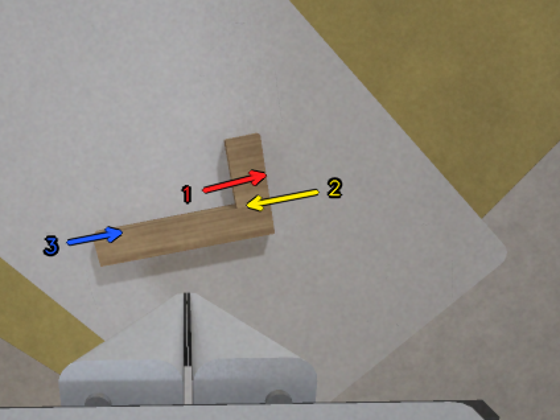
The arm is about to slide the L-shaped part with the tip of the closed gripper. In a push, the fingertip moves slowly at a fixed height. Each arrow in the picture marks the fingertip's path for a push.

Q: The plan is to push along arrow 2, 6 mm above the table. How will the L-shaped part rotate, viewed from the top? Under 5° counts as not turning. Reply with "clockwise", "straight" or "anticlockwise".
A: straight
